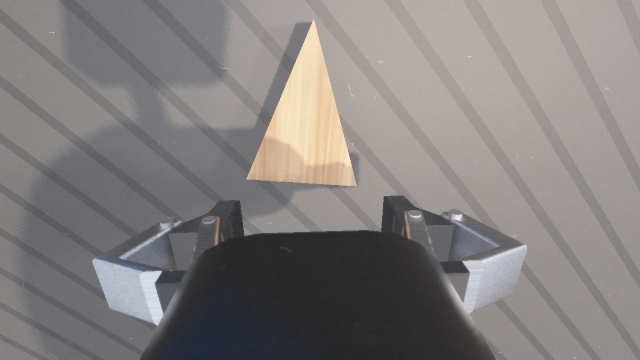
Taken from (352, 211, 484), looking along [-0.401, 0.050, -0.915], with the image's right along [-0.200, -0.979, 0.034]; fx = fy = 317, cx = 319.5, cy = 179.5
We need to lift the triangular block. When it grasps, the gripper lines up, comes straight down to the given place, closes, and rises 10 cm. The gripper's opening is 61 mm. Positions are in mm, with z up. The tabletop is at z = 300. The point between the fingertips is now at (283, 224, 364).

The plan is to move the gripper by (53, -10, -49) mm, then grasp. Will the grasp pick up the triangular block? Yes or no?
Yes
